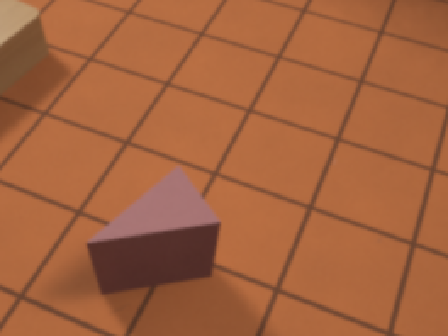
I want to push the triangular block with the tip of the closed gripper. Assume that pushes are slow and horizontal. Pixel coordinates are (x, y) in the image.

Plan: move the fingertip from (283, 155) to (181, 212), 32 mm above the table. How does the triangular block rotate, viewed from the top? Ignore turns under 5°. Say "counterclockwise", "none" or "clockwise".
none

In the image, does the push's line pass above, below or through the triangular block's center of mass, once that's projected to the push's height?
Through it

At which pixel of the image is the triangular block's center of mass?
(163, 239)

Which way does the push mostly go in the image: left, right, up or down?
left
